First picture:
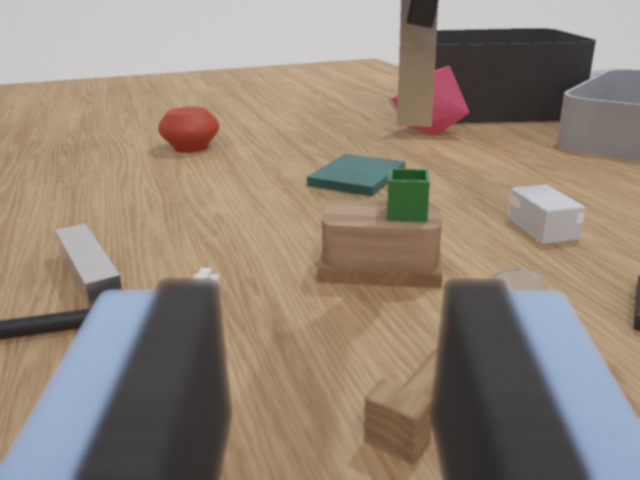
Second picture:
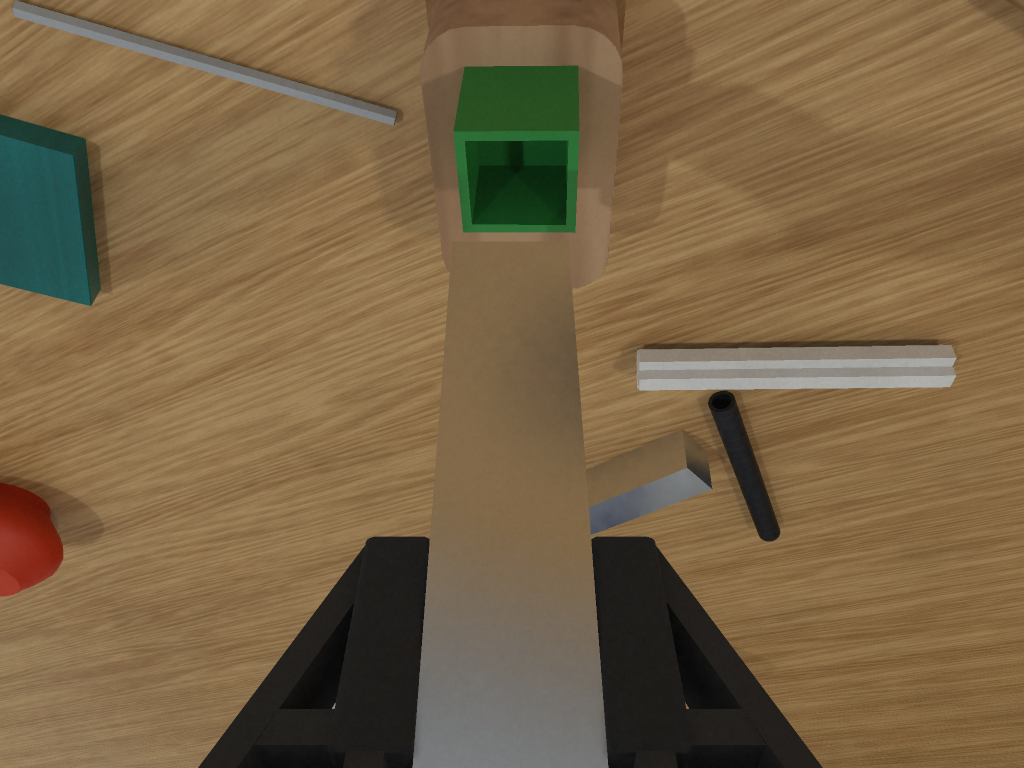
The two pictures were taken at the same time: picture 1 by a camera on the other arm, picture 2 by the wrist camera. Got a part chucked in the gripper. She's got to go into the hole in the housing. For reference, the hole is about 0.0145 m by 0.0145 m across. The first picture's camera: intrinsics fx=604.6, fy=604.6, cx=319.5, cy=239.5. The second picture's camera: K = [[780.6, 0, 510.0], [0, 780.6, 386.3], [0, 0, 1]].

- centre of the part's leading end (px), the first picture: (414, 121)
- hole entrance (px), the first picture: (409, 174)
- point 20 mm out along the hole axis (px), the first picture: (411, 129)
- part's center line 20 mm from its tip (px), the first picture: (416, 72)
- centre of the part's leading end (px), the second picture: (510, 284)
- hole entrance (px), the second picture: (517, 184)
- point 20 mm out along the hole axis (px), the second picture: (511, 275)
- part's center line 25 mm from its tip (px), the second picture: (510, 445)
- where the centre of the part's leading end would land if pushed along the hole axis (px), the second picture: (517, 177)
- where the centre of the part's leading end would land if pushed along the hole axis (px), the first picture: (412, 174)

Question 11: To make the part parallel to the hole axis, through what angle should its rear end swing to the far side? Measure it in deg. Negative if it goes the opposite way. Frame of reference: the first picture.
3

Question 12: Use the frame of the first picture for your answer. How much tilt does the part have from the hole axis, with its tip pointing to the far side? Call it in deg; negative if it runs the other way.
3

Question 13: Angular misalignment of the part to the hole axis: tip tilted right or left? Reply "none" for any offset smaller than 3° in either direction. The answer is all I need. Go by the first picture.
none

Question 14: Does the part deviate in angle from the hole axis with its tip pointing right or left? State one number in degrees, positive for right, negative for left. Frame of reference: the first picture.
0

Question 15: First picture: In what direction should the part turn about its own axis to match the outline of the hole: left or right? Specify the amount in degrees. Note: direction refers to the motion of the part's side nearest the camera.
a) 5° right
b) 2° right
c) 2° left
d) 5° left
b

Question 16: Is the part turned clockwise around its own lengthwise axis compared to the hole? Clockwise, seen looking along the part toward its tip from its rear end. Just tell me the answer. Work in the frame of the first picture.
yes
